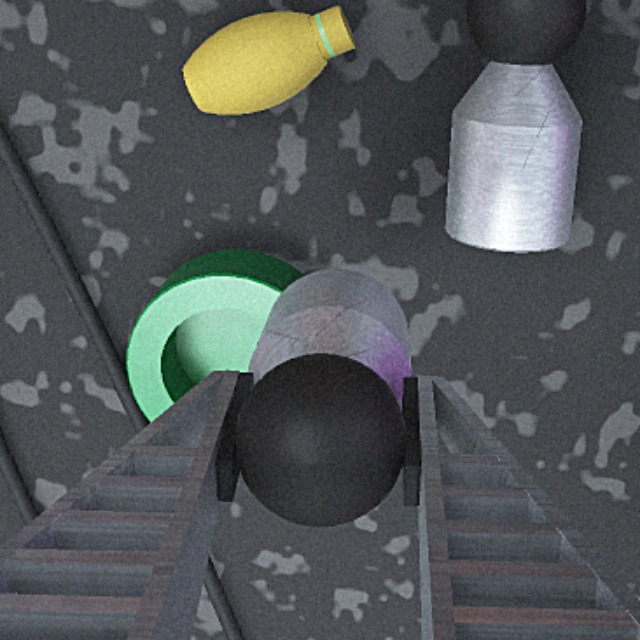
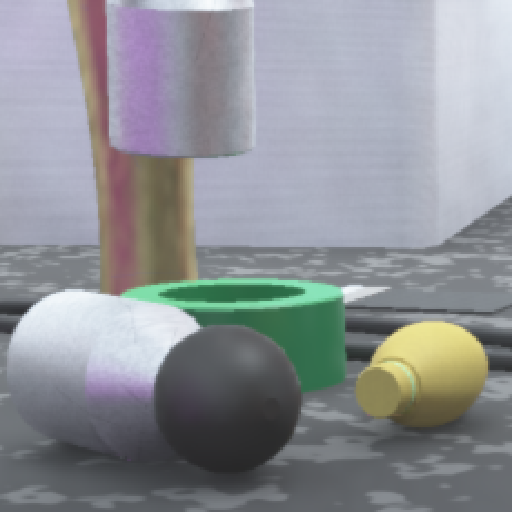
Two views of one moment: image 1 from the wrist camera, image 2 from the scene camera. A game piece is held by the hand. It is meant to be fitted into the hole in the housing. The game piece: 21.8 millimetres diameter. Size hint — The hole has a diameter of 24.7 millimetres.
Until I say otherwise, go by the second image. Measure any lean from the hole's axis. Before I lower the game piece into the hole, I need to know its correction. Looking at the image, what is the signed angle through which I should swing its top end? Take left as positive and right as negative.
2°
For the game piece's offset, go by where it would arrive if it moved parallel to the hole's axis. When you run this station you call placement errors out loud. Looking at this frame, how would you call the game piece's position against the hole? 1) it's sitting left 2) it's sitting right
1
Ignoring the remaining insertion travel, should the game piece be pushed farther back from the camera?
Yes.
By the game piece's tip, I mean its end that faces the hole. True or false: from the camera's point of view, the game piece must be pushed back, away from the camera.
True
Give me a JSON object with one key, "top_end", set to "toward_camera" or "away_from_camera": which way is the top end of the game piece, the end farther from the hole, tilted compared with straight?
{"top_end": "toward_camera"}
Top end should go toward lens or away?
away
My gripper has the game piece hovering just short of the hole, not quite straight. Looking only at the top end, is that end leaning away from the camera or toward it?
Toward the camera.
